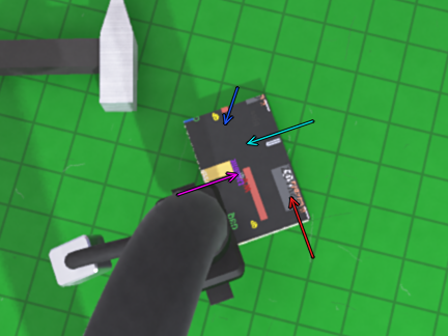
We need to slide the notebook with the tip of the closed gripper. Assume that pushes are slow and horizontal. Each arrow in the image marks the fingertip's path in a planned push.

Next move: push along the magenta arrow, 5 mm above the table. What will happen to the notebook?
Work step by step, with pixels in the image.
The push goes from (177, 194) to (236, 174).
In the image, it goes mostly right.
The center of mass is at (246, 170).
The push's line passes through the center of mass.
Pushing right, through the center of mass, slides it with almost no turn.
Answer: It slides along with almost no turn.
